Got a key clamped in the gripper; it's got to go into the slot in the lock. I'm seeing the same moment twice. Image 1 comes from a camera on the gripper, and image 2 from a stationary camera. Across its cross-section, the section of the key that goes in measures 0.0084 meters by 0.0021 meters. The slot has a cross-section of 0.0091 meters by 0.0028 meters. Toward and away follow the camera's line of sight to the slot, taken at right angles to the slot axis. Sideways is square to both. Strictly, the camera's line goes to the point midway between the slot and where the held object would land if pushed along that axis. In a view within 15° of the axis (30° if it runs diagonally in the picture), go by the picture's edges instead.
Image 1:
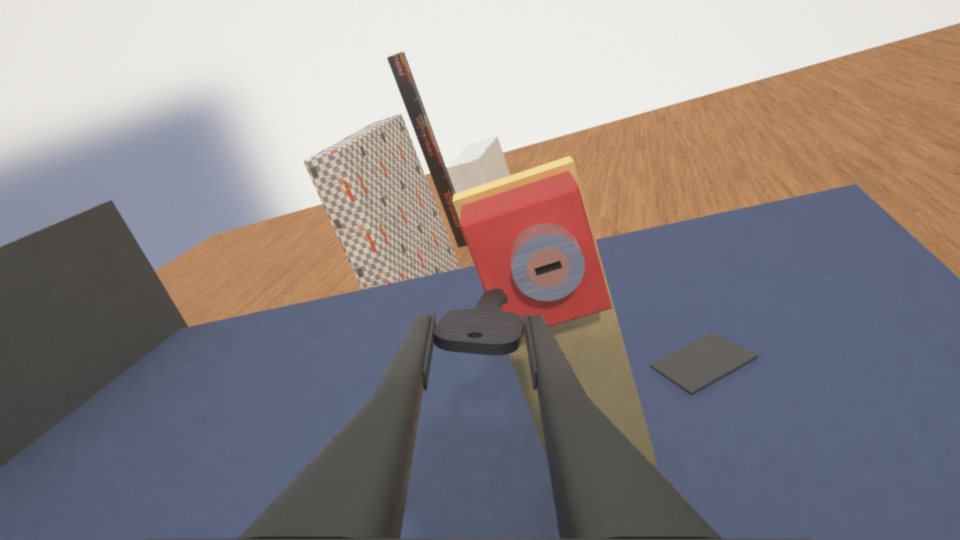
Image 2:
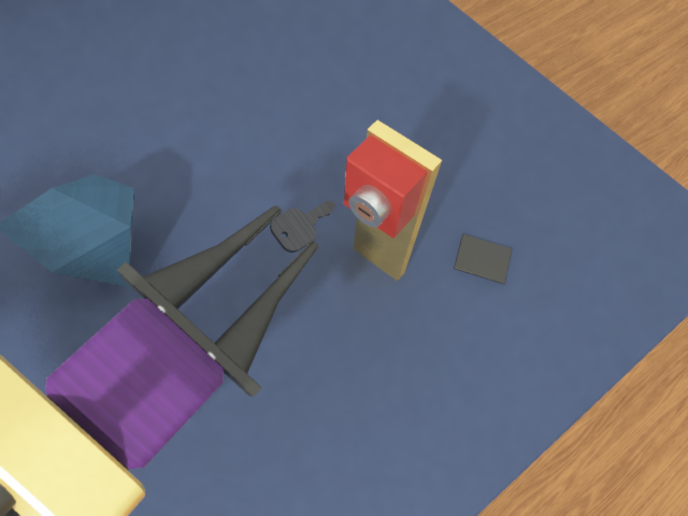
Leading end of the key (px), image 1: (498, 292)
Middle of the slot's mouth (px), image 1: (548, 268)
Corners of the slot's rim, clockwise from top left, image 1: (534, 268), (560, 260), (562, 267), (536, 275)
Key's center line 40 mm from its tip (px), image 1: (474, 341)
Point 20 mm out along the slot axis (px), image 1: (555, 293)
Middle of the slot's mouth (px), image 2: (364, 212)
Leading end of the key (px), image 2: (333, 204)
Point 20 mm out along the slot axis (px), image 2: (344, 233)
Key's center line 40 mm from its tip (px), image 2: (283, 236)
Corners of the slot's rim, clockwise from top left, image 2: (358, 206), (370, 214), (370, 217), (358, 209)
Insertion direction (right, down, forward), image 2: [0.63, -0.68, 0.39]
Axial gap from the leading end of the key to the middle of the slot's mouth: 8 mm
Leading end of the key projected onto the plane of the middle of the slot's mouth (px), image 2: (342, 196)
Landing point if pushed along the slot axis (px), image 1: (498, 281)
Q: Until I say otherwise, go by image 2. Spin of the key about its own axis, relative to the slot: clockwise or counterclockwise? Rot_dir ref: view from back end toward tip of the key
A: Clockwise
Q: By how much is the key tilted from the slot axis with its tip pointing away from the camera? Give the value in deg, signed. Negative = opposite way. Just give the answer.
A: 5
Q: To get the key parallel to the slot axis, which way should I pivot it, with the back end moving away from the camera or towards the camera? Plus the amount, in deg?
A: Away, 5 deg
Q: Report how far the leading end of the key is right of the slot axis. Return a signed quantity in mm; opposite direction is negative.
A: -17
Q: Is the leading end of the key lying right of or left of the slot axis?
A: Left
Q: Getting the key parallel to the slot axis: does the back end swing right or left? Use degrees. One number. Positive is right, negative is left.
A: 11
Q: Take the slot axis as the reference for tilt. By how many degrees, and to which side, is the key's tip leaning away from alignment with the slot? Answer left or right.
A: 11 degrees, right
